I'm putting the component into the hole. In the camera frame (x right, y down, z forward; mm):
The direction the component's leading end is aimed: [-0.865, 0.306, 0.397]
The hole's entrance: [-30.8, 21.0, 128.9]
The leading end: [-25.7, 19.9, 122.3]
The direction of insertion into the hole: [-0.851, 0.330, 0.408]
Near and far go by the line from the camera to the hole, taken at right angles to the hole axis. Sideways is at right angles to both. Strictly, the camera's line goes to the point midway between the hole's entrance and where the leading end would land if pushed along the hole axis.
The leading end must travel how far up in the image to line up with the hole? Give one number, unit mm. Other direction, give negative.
+1.2
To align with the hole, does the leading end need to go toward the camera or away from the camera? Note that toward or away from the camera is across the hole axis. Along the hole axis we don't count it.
away
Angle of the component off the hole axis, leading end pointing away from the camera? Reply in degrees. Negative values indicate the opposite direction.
-1
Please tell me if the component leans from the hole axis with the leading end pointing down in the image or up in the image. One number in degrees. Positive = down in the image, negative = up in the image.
-2
